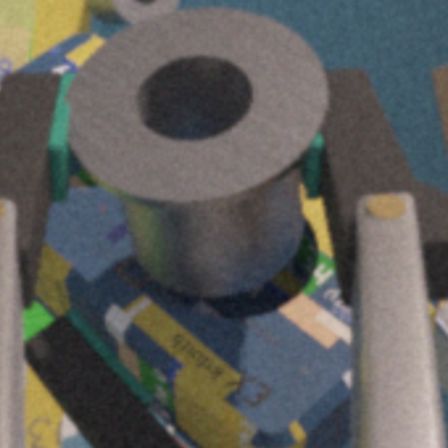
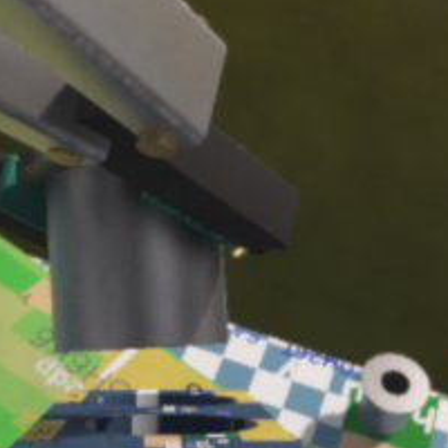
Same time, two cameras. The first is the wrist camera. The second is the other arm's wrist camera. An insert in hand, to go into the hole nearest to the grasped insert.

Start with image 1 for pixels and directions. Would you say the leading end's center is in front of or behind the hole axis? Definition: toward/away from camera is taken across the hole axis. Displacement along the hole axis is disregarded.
In front
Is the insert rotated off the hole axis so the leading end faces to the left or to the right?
Right
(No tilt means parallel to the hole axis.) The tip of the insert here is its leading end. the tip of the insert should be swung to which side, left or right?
left
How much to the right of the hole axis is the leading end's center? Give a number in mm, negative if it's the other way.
-3.0
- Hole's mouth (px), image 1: (236, 250)
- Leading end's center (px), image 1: (216, 224)
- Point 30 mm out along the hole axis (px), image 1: (233, 133)
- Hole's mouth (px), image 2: (170, 424)
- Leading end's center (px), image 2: (141, 348)
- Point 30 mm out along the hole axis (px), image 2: (170, 234)
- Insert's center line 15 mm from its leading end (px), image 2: (136, 253)
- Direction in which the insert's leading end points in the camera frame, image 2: [0.06, 0.99, -0.09]
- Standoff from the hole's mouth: 12.1 mm
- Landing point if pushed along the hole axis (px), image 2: (141, 424)
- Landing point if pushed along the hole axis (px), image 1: (218, 267)
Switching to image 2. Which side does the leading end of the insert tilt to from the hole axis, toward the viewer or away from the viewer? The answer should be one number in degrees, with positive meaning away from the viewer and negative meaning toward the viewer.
-3
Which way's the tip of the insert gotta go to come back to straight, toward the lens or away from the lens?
Away
